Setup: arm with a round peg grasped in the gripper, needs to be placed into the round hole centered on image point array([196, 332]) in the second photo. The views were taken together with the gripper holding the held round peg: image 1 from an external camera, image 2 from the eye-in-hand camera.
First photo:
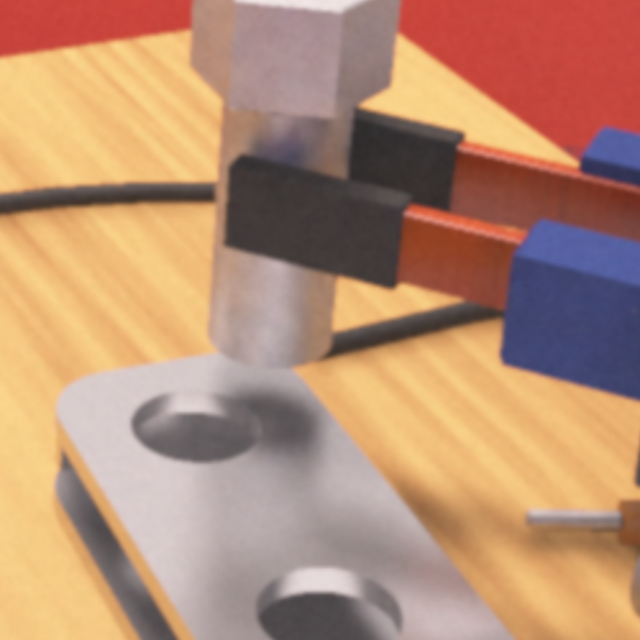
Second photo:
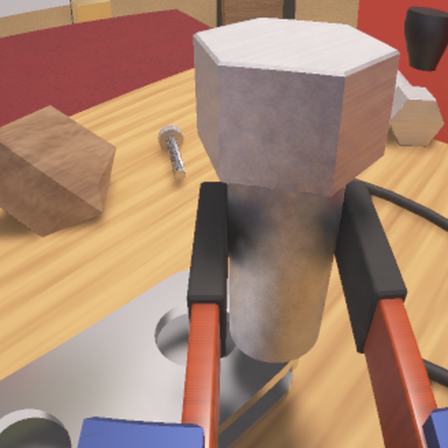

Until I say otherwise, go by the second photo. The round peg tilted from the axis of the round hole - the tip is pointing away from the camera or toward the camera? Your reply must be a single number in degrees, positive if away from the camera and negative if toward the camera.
0
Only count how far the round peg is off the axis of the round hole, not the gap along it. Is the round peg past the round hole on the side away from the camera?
No
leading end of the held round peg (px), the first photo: [269, 336]
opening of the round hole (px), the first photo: [195, 425]
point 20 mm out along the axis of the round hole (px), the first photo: [201, 331]
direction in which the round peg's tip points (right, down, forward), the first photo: [-0.06, 0.90, 0.44]
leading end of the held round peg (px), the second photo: [274, 326]
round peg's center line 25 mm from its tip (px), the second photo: [280, 256]
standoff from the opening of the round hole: 9.4 mm
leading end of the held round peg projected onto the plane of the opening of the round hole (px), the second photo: [272, 347]
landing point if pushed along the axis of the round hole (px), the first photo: [266, 378]
